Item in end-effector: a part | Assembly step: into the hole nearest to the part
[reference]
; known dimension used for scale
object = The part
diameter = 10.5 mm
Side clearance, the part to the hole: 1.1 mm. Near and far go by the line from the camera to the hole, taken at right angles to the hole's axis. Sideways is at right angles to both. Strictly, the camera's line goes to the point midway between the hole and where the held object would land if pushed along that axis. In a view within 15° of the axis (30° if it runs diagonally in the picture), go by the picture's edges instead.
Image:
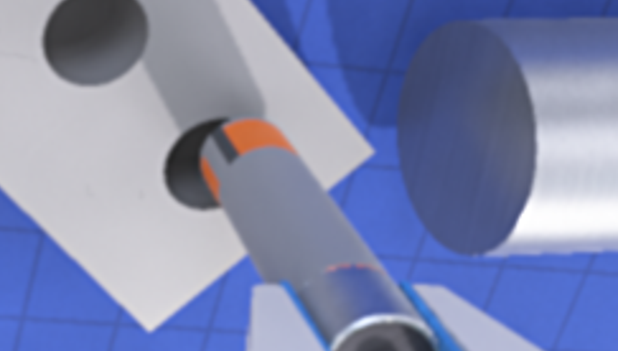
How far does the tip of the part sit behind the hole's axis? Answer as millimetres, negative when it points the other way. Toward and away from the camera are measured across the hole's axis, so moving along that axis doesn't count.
0
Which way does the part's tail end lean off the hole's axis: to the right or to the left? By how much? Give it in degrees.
4 degrees left
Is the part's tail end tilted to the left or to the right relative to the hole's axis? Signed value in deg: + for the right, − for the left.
-4
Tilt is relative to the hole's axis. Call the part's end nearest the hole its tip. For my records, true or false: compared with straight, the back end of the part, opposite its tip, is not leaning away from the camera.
True
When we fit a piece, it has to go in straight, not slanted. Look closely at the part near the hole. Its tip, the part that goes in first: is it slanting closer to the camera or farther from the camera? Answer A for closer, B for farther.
B
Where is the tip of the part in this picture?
(243, 155)
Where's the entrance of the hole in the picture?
(213, 165)
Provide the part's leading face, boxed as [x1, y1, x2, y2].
[201, 117, 285, 193]
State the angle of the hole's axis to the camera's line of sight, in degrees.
35
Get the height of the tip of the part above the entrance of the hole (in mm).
2
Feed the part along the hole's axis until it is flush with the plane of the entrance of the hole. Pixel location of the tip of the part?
(235, 146)
